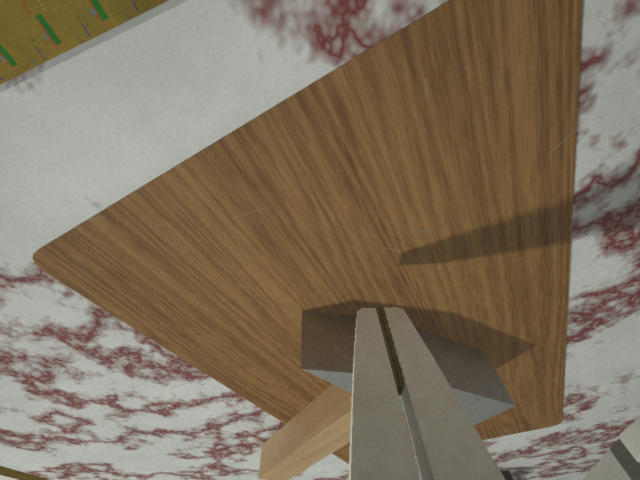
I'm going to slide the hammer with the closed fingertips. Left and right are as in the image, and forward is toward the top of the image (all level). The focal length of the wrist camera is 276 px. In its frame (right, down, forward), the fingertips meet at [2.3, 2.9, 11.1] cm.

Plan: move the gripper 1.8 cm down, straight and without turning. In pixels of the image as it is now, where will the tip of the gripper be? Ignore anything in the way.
[370, 280]

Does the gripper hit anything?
No.
